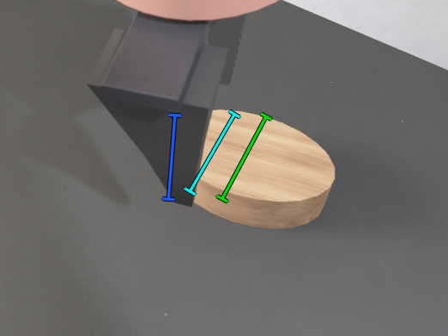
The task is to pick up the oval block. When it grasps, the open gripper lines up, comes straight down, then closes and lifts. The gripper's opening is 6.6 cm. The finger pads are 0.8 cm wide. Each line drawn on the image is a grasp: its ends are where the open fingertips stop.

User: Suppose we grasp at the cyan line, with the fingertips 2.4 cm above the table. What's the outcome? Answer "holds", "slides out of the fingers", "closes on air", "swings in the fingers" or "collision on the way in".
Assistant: holds
